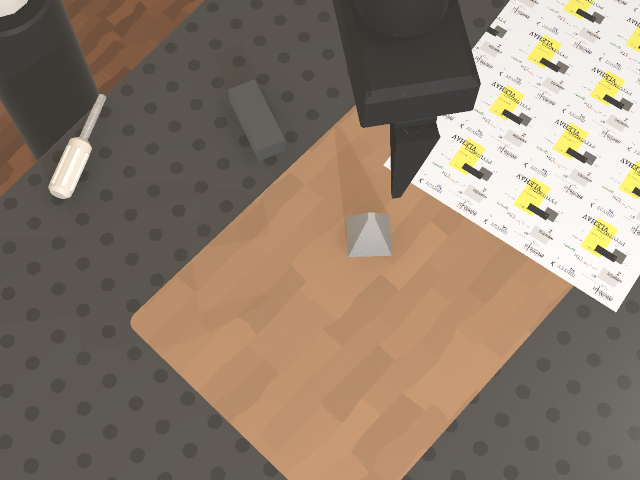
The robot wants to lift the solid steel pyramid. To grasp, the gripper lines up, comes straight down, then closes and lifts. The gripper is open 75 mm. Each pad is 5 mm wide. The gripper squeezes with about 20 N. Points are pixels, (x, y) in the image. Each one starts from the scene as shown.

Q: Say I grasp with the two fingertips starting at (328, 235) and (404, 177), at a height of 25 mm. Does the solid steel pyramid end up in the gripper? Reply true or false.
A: false

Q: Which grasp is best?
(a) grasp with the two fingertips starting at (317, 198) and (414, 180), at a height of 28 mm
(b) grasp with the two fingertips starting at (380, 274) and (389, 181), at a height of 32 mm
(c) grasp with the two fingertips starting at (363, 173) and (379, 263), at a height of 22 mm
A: (c)

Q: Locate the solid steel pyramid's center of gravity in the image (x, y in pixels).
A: (369, 230)

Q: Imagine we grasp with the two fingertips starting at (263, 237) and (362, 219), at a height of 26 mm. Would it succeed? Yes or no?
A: No
